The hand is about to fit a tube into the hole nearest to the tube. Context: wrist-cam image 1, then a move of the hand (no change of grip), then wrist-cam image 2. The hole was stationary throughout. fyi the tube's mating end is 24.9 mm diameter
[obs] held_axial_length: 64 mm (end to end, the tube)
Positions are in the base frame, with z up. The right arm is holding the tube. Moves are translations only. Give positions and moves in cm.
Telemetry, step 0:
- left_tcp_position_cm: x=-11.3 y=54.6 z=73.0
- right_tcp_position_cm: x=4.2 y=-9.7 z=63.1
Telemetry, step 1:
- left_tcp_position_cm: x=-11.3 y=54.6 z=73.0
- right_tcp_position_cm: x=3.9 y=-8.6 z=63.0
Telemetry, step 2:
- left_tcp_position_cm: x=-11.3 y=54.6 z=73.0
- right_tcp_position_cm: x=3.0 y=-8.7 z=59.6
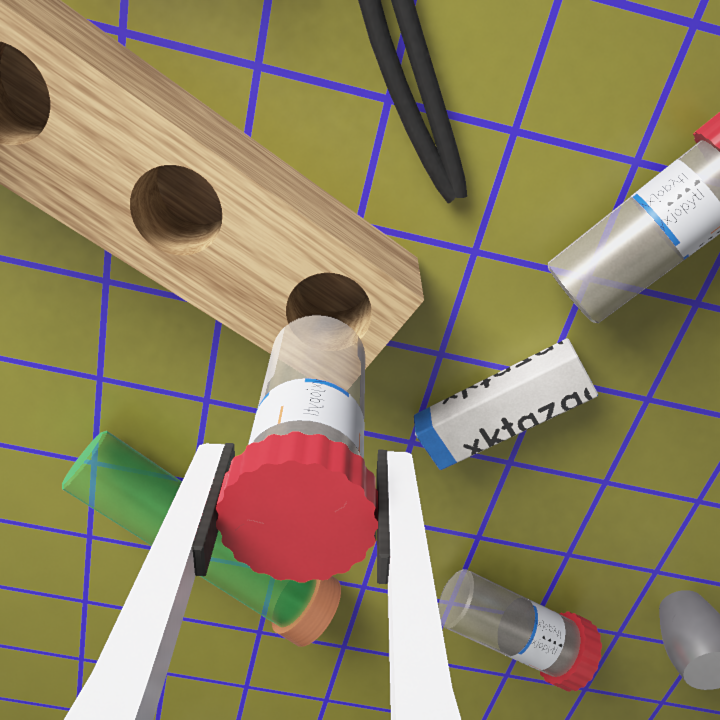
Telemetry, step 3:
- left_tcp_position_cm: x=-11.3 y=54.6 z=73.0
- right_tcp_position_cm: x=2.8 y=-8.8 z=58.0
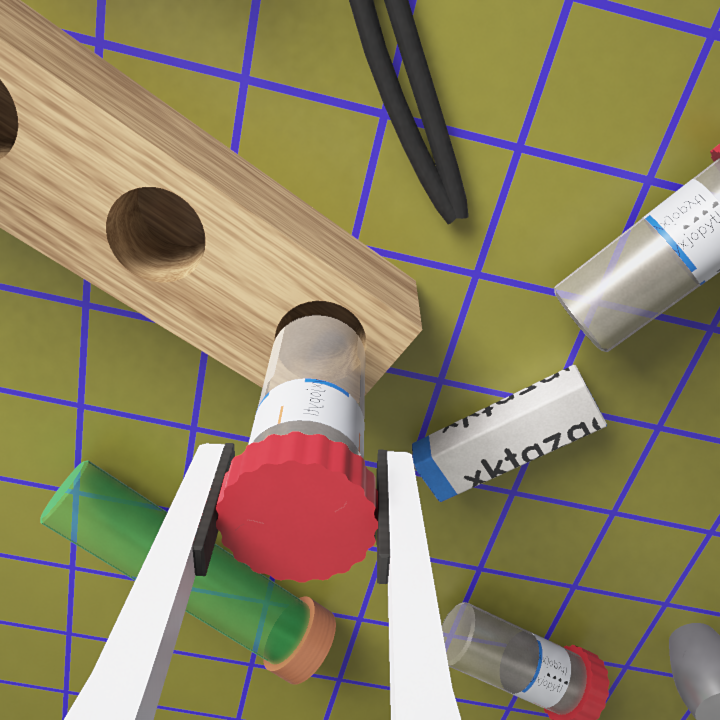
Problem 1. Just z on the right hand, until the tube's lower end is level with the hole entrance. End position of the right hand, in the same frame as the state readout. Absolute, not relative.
x=2.8 y=-8.8 z=57.3
